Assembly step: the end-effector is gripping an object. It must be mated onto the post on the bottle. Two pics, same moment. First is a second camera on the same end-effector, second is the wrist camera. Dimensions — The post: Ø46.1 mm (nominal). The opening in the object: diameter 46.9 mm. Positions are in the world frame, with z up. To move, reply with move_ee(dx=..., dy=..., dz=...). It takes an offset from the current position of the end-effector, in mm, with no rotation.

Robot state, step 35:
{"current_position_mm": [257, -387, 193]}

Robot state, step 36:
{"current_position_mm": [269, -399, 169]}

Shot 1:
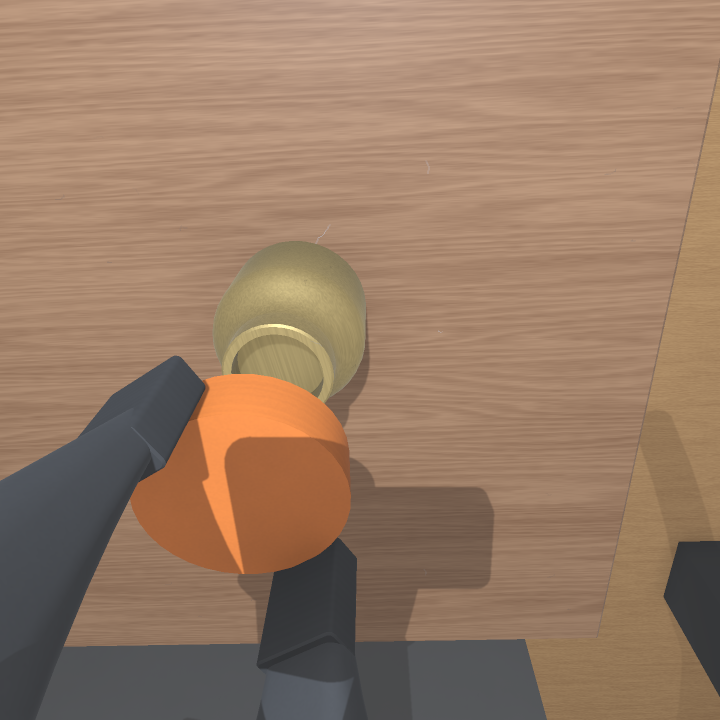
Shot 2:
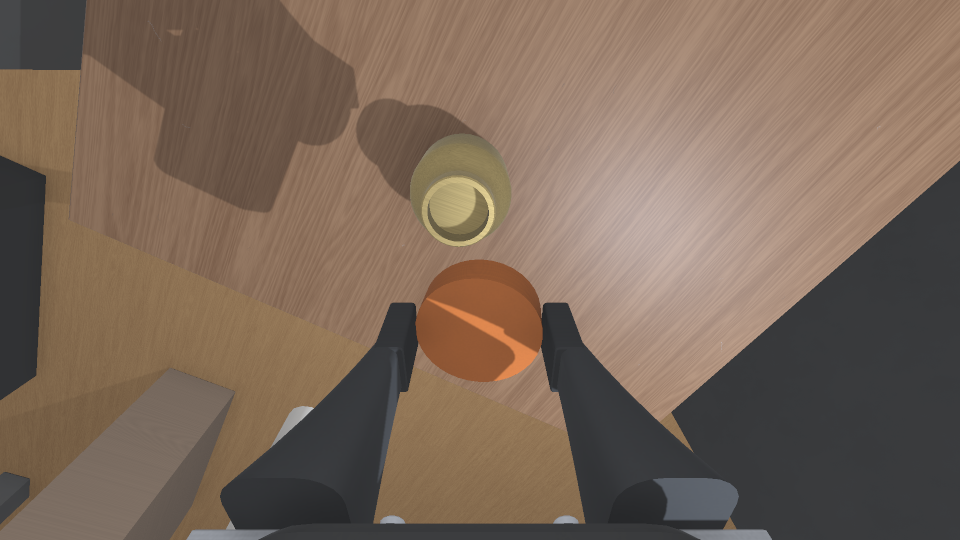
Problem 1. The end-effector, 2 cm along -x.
move_ee(dx=-20, dy=0, dz=0)
